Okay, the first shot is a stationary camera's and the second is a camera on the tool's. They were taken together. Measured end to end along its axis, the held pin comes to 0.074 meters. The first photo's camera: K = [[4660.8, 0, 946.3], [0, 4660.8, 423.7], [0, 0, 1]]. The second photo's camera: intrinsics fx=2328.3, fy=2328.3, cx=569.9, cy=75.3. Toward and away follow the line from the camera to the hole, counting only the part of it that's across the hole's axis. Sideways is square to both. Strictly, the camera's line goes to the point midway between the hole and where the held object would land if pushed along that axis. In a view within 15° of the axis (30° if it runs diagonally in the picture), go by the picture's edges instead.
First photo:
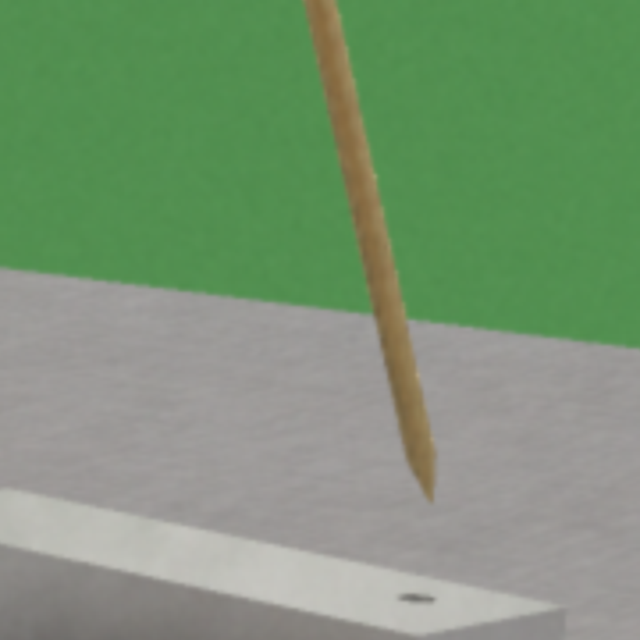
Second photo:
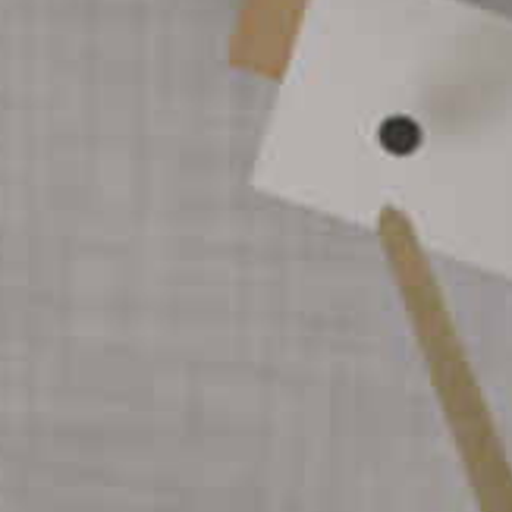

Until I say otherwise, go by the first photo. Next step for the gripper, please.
Swing the held pin's back end 16° right and 5° toward the camera, pivoting on its tip. Shift the held pin 0.6 mm left and 2.0 mm toward the camera. Then push it straight in.

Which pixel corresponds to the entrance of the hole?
[416, 598]

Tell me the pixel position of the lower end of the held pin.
[431, 502]

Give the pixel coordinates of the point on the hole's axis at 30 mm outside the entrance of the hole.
[446, 149]

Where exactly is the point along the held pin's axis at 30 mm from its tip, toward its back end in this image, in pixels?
[333, 61]

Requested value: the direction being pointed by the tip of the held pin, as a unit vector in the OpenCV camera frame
[0.21, 0.97, 0.09]

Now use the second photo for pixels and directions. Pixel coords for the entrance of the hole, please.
[399, 135]

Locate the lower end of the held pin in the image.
[386, 206]

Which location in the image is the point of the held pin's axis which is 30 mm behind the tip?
[480, 447]

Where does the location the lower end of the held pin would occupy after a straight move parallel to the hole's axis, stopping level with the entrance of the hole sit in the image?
[401, 167]

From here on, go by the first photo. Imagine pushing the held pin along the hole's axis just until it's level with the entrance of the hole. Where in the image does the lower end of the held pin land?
[425, 593]

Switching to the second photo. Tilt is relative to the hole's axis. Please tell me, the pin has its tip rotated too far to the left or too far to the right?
Too far to the left.
